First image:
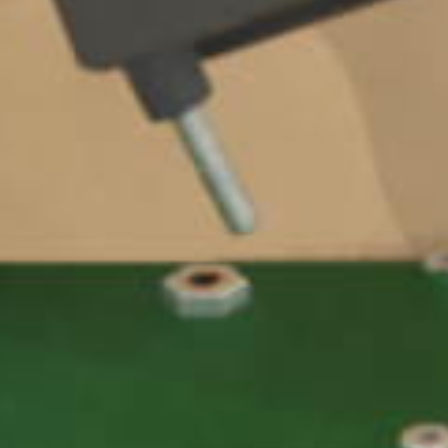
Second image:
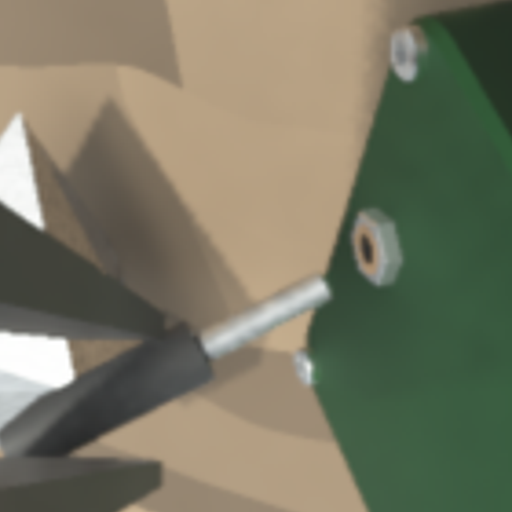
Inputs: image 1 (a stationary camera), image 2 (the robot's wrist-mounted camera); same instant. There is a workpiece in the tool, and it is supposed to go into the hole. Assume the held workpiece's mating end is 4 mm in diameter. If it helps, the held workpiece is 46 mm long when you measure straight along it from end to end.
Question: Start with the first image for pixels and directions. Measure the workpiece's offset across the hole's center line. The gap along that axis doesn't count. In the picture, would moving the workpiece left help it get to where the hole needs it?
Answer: Yes

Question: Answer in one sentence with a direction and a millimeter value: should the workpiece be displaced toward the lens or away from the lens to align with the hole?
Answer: It should be displaced 8.4 mm away from the lens.

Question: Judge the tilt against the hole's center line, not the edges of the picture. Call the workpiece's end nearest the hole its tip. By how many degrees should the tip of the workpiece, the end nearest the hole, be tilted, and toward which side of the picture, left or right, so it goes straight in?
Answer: 22.0° to the left

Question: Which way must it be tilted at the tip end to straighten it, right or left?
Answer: left

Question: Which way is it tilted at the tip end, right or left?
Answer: right
